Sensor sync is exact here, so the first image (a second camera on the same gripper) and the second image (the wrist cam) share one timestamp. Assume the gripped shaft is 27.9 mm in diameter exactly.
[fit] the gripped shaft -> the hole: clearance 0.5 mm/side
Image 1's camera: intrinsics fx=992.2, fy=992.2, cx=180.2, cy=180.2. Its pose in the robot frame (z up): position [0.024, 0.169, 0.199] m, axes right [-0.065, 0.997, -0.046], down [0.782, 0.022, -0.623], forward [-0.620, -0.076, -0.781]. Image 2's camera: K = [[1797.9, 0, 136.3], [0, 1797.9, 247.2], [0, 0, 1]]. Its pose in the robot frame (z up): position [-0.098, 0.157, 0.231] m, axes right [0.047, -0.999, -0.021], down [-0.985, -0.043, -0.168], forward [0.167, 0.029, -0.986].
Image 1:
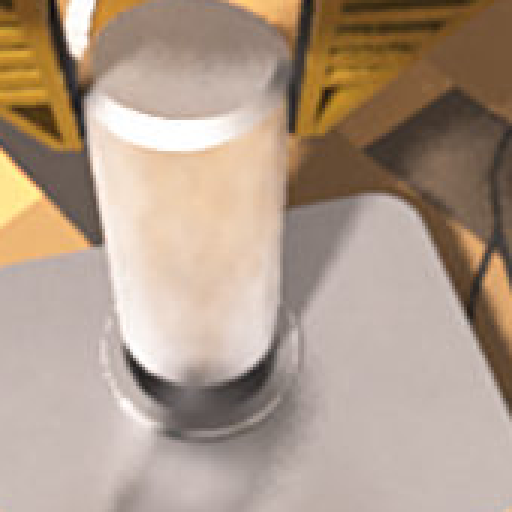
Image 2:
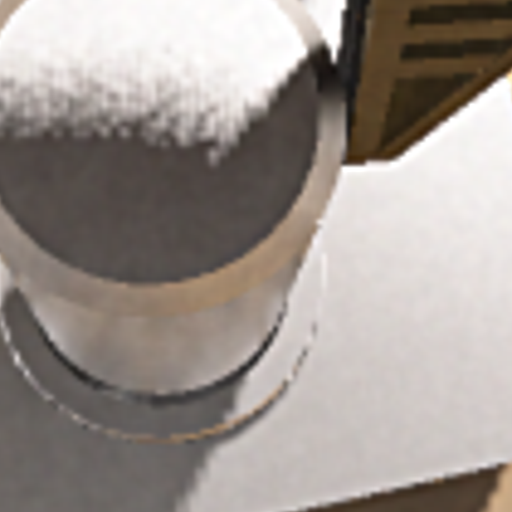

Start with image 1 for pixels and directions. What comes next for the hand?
It's lined up and straight, so guide it straight in.
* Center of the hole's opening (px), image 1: (200, 342)
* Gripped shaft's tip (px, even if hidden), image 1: (199, 321)
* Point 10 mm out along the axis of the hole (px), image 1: (199, 315)
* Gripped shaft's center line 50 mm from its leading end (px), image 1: (188, 139)
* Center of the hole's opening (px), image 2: (159, 275)
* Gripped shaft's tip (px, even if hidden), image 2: (158, 264)
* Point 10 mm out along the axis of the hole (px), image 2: (158, 260)
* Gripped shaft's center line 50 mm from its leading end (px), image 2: (151, 164)
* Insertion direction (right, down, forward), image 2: [0.02, 0.17, 0.99]
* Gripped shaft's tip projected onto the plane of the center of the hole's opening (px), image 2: (159, 275)
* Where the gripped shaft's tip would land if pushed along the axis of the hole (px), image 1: (200, 342)
